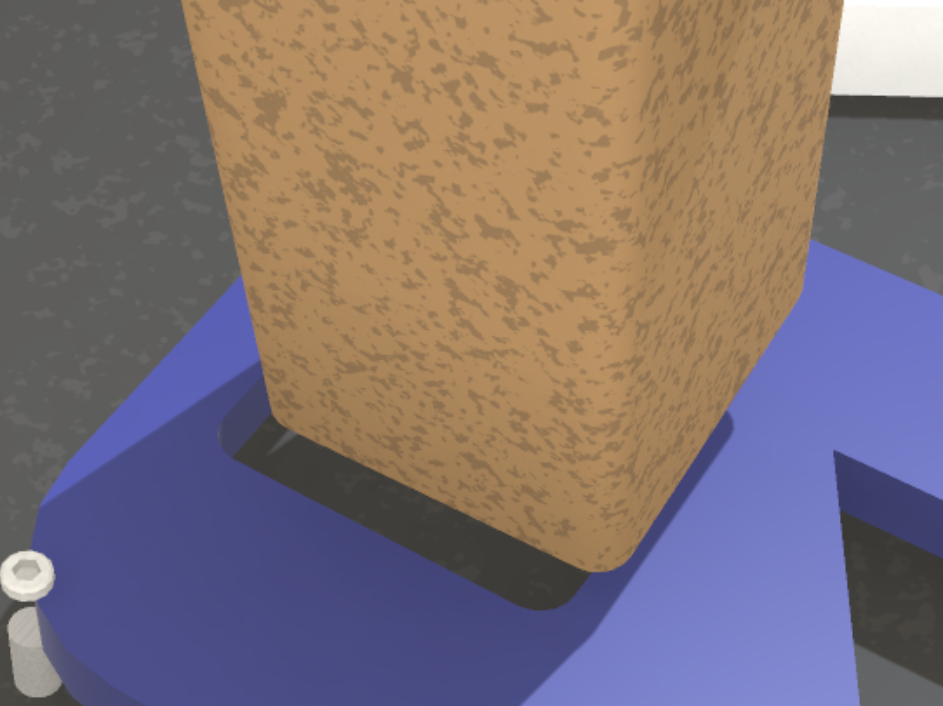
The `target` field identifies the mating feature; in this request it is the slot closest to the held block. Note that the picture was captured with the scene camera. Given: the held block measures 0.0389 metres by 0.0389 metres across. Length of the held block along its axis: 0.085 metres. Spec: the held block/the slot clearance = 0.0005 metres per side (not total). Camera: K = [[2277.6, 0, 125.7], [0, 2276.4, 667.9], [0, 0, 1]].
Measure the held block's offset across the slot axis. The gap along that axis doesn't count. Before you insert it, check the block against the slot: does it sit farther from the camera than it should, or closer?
Closer
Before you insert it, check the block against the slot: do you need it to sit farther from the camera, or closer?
Farther
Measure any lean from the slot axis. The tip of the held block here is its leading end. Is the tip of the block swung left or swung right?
It's swung right.
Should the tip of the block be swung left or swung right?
It should be swung left.
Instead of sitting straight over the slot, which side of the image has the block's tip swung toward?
Right
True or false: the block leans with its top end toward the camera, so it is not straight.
True
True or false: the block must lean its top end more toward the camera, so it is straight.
False
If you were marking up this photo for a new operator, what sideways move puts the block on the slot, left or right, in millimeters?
Left, 4.7 mm
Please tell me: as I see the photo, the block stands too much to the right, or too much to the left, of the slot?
Too much to the right
